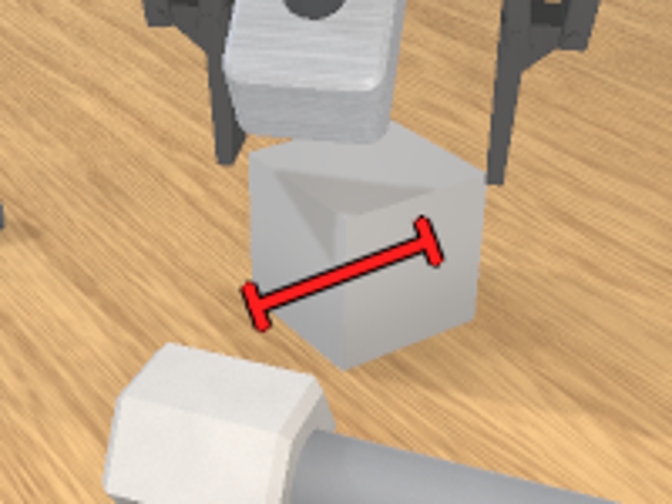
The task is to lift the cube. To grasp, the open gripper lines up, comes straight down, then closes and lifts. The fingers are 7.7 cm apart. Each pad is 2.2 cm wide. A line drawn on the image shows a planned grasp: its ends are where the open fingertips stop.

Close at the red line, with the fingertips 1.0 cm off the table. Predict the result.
It's held firmly, and lifts cleanly.
